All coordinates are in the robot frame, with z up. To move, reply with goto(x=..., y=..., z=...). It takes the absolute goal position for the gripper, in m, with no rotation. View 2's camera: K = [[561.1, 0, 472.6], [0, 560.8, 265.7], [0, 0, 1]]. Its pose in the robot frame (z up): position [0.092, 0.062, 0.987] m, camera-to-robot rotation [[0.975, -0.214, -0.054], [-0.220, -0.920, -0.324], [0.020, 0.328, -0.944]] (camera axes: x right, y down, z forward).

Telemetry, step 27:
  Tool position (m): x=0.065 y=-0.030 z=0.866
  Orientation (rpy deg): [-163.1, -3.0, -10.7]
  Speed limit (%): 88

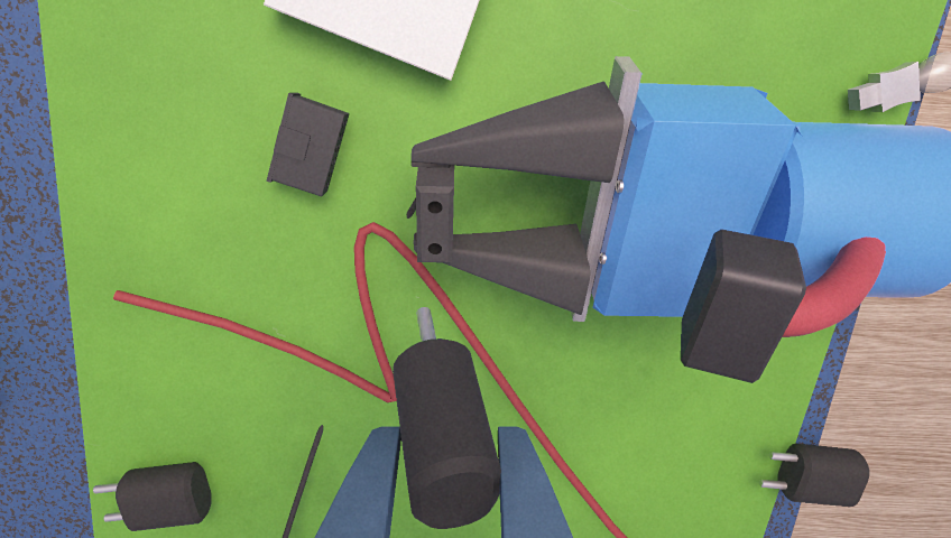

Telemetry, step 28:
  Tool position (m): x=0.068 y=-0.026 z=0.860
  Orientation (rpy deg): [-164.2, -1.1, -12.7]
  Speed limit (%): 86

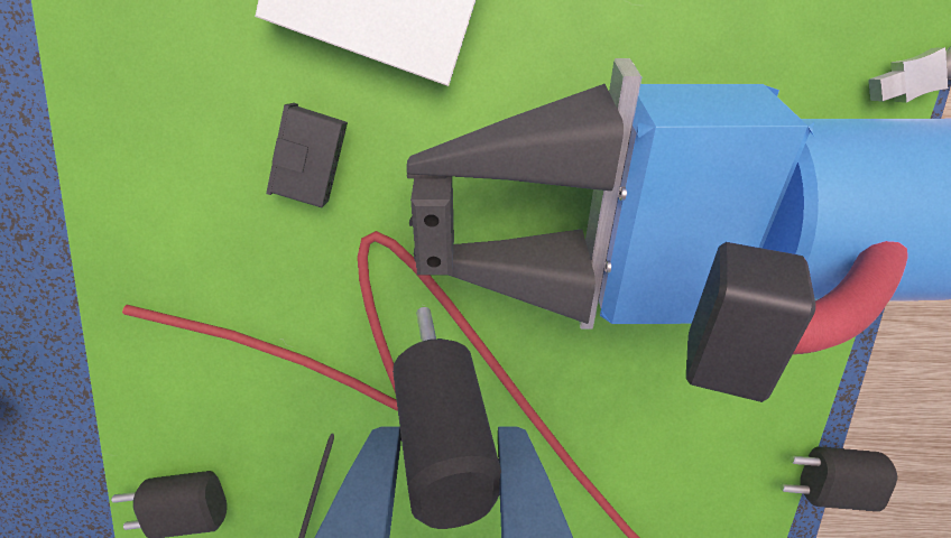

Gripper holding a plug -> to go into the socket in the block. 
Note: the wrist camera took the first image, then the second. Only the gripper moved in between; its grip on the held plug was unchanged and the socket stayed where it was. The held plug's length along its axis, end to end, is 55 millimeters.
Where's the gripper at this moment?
x=0.068 y=-0.026 z=0.860
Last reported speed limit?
86%
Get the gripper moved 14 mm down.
goto(x=0.068, y=-0.026, z=0.846)
